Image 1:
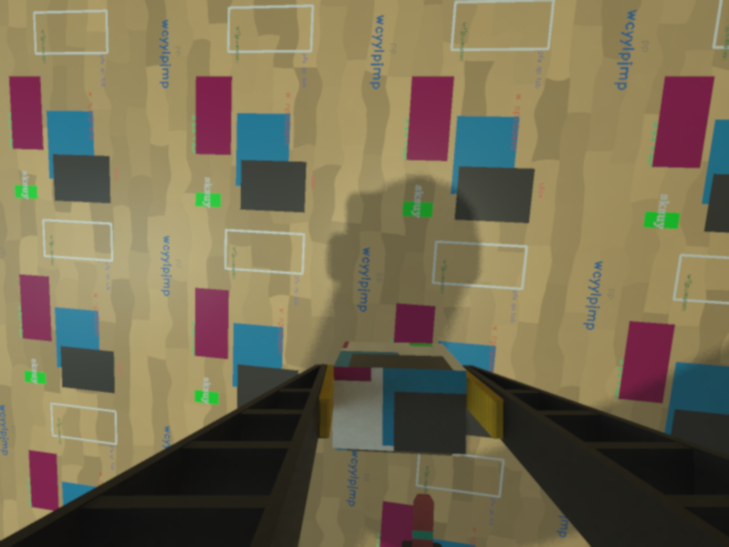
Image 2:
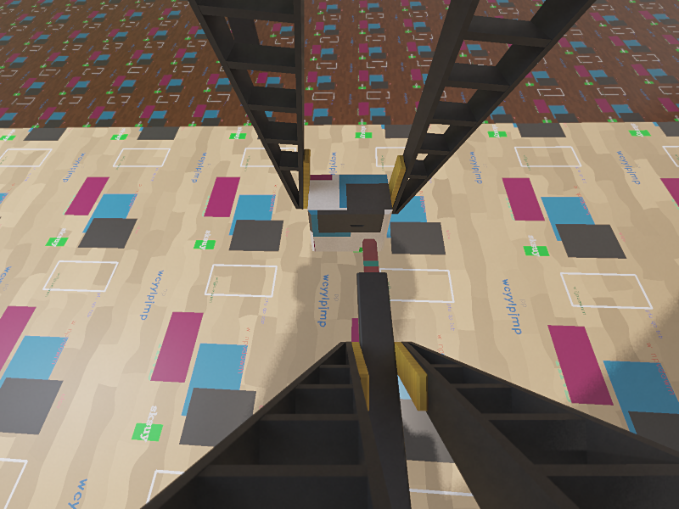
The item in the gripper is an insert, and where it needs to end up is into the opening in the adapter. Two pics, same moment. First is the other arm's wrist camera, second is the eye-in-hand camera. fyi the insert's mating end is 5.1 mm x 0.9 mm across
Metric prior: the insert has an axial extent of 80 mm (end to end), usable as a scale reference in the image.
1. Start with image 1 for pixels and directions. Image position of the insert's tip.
[423, 494]

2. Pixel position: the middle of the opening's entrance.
[408, 438]

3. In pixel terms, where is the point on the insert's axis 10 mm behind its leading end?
[422, 533]

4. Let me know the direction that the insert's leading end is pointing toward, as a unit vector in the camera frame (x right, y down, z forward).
[0.01, -1.00, -0.07]

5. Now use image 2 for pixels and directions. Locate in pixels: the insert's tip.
[369, 239]

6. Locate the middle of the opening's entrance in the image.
[357, 225]

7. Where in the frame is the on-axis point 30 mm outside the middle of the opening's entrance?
[361, 295]

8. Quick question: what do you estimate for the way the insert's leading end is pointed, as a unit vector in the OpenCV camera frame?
[0.00, -0.86, 0.50]

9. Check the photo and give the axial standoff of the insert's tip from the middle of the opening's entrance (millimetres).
10.7 mm

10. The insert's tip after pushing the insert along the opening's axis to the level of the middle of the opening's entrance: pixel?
[366, 216]

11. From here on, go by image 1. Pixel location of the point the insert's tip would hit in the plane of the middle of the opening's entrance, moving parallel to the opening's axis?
[423, 451]

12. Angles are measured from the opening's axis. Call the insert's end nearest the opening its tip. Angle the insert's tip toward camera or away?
away

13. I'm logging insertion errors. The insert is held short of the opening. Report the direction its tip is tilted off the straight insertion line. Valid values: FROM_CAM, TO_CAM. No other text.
TO_CAM

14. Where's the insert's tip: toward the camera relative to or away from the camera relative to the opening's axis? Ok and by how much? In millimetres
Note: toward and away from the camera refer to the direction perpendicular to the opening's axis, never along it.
toward, 4.9 mm

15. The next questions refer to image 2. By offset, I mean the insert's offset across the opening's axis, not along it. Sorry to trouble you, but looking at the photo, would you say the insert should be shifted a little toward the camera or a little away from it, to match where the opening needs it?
away
